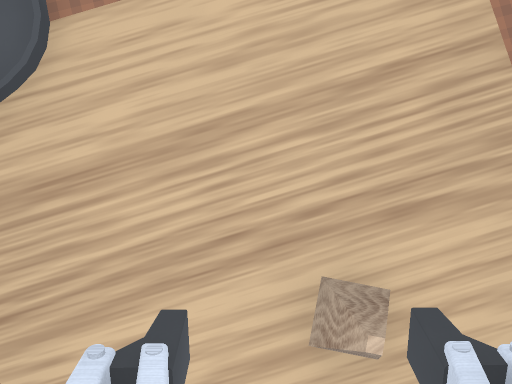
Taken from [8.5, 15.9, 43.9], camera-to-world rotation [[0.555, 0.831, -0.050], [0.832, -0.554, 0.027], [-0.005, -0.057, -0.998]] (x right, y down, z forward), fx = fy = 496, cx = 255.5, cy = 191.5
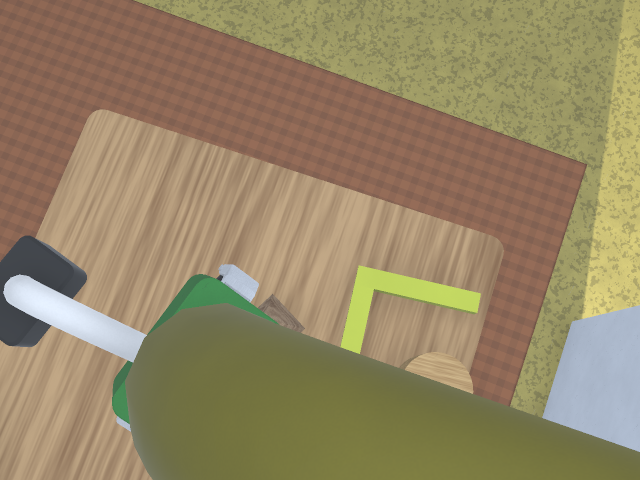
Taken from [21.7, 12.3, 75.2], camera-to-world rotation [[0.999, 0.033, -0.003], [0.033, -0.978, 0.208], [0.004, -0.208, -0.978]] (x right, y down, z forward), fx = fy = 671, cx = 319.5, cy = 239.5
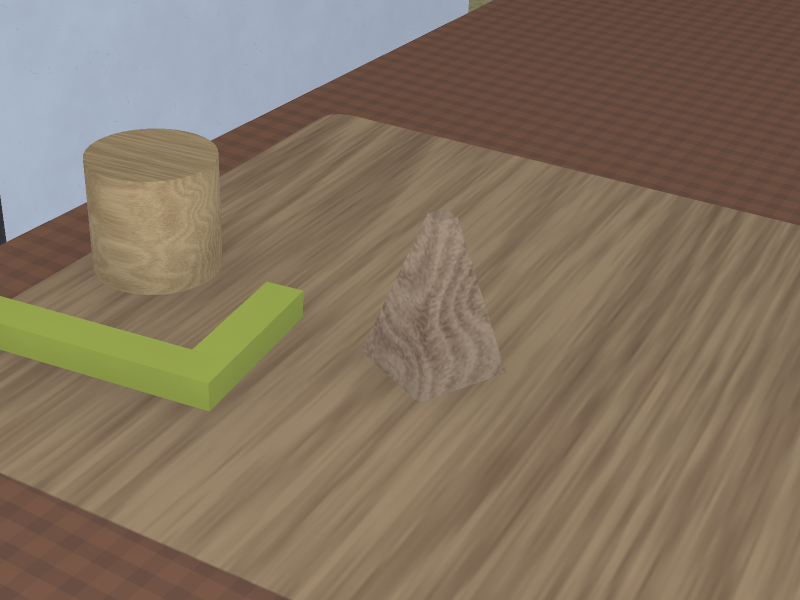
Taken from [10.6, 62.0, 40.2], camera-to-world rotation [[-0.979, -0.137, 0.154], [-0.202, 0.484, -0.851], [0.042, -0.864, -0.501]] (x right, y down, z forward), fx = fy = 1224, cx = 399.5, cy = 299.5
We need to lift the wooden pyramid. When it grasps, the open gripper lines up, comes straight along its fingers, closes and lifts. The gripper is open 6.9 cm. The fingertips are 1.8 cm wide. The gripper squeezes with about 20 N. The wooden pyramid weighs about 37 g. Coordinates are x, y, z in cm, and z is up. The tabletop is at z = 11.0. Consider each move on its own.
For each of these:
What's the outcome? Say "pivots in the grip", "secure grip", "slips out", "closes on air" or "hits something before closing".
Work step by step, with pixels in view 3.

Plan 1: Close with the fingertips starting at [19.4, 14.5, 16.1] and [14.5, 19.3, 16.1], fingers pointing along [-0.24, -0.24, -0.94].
Open fingertips: [400, 222] and [495, 290]
Their height above the table: 5.1 cm
Way in: clear.
The fingers overlap it by 2.2 cm from their tips.
Width at the pads: 1.9 cm
Once gripped, the pads press on it about 15° from head-on.
Weight: about 37 g
Center of mass: [435, 319]
The pads can hold that.
Answer: secure grip

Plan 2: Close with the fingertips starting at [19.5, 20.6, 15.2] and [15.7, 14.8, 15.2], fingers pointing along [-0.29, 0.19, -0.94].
Open fingertips: [366, 308] and [480, 255]
Their height above the table: 4.2 cm
Way in: clear.
The fingers overlap it by 2.9 cm from their tips.
Width at the pads: 2.5 cm
Once gripped, the pads press on it about 15° from head-on.
Weight: about 37 g
Center of mass: [435, 319]
The pads can hold that.
Answer: secure grip

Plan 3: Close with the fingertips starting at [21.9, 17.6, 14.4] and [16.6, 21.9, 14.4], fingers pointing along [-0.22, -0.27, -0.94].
Open fingertips: [325, 281] and [430, 352]
Their height above the table: 3.4 cm
Way in: clear.
Between the pads: nothing. They close 1.1 cm to the side of it.
Answer: closes on air

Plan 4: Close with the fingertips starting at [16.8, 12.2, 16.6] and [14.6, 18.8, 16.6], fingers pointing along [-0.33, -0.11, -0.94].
Open fingertips: [466, 199] and [494, 273]
Their height above the table: 5.6 cm
Way in: clear.
The fingers overlap it by 2.0 cm from their tips.
They meet a corner or a slope.
That's too steep for friction to hold.
Answer: slips out

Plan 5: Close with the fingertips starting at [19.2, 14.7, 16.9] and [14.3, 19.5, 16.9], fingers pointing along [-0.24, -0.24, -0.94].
Open fingertips: [403, 208] and [500, 276]
Their height above the table: 5.9 cm
Way in: clear.
The fingers overlap it by 1.5 cm from their tips.
Width at the pads: 1.6 cm
Once gripped, the pads press on it about 15° from head-on.
Weight: about 37 g
Center of mass: [435, 319]
The pads can hold that.
Answer: secure grip
